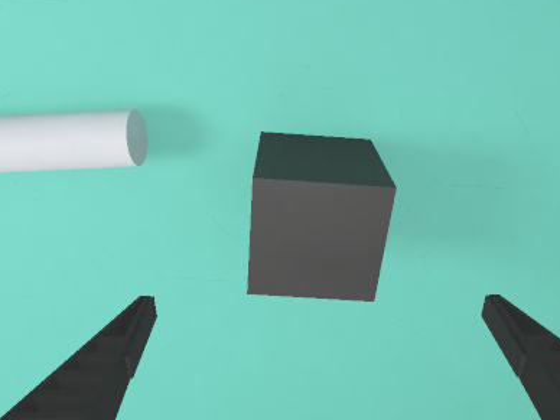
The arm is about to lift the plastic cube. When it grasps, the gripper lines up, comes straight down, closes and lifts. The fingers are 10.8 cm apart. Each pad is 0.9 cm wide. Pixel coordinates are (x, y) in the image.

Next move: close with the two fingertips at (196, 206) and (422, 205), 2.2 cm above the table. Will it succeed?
Yes
